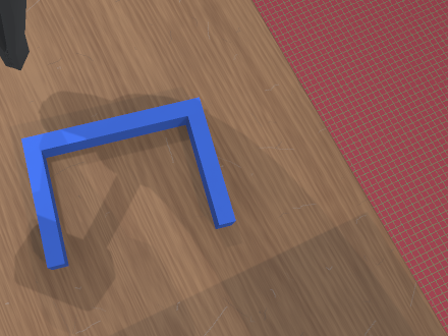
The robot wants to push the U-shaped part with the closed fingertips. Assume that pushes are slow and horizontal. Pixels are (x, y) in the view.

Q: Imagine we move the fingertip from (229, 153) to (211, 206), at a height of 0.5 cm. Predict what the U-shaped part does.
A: It slides, and turns clockwise by about 15° (seen from above).
